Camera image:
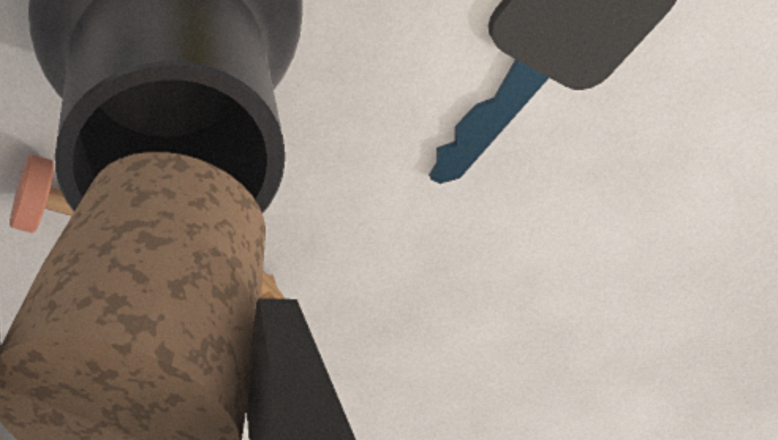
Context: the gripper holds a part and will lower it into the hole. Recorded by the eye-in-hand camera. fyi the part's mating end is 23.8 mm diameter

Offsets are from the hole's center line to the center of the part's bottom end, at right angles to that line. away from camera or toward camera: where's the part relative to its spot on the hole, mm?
toward camera, 2.6 mm
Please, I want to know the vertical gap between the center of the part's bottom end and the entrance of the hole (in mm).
15.4
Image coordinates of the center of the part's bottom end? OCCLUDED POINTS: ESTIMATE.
[175, 221]
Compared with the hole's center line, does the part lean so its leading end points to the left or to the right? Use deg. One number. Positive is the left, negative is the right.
-15
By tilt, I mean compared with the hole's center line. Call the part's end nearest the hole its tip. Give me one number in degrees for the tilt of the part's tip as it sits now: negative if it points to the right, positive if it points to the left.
-15°
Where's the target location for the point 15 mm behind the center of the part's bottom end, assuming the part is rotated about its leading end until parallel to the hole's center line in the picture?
[178, 308]
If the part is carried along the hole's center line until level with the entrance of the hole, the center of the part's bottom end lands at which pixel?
[172, 148]
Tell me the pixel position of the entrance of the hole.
[169, 166]
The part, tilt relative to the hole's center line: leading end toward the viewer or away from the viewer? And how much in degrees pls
10° toward
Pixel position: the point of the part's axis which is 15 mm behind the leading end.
[142, 322]
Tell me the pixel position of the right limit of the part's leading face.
[265, 234]
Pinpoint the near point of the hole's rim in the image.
[166, 79]
